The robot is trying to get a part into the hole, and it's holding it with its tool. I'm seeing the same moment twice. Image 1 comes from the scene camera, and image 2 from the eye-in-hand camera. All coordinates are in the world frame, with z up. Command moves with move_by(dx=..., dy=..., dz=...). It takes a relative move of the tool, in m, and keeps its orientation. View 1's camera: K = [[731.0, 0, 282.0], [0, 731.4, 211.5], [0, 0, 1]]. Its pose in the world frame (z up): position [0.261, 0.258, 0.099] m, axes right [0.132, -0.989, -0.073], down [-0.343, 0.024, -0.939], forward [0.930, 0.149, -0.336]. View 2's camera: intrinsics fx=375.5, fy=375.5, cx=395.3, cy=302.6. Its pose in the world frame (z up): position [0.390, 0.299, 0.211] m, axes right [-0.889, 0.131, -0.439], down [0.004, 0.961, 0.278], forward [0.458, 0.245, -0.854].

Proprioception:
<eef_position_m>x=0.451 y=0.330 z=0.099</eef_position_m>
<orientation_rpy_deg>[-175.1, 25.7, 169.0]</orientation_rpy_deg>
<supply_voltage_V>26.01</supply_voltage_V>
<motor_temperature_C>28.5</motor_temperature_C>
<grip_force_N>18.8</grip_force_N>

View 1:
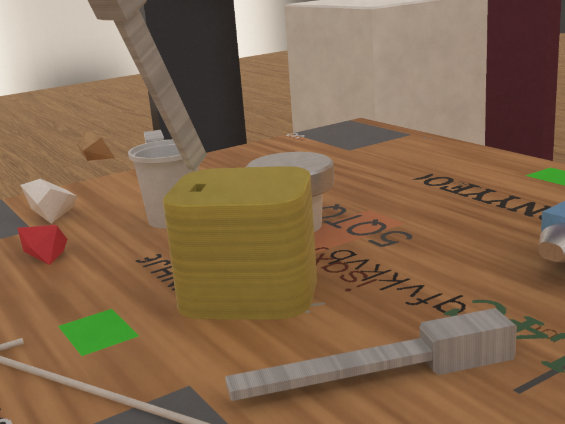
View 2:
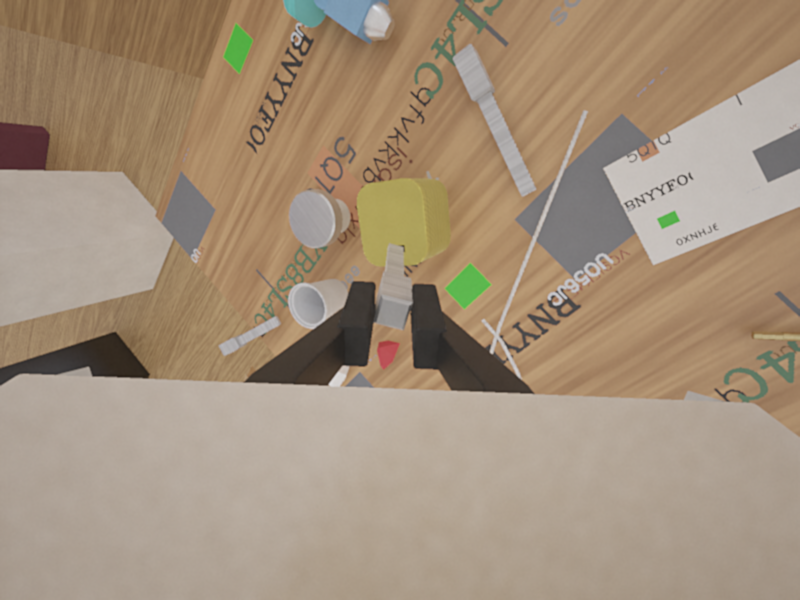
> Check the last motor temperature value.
28.5 C

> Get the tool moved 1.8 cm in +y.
move_by(dx=0.000, dy=0.018, dz=0.000)
